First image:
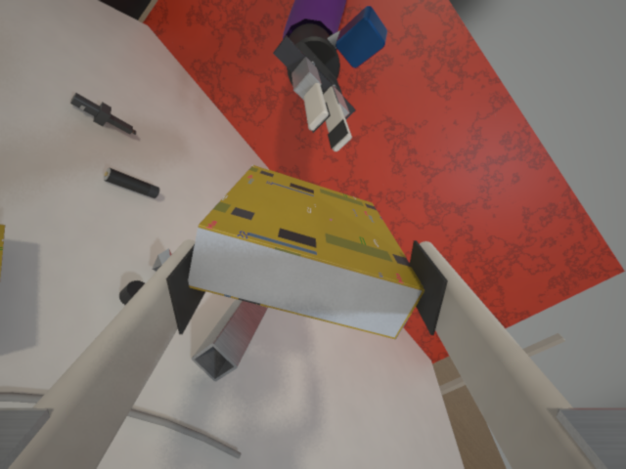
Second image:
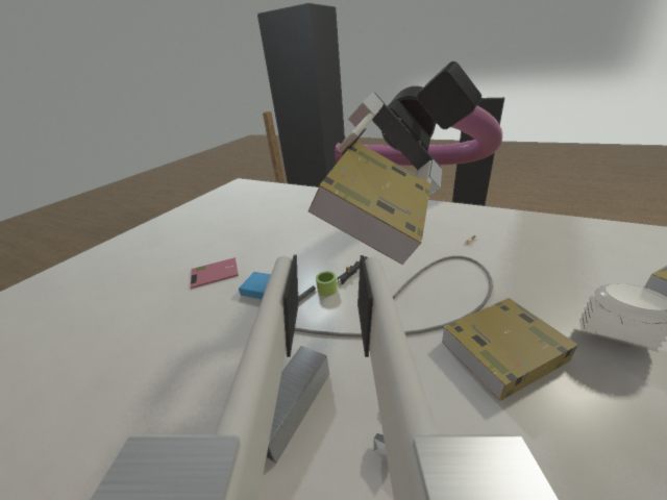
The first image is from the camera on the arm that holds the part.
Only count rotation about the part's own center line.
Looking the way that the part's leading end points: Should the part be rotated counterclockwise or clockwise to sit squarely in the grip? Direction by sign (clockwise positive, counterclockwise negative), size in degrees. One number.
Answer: -17.4
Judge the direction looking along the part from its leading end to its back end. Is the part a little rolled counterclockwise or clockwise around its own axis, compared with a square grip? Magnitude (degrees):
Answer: Counterclockwise, 17.4°
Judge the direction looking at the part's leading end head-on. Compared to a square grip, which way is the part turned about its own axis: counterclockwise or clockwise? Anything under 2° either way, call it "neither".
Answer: Counterclockwise
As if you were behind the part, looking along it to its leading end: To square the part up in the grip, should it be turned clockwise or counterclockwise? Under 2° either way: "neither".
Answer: Counterclockwise
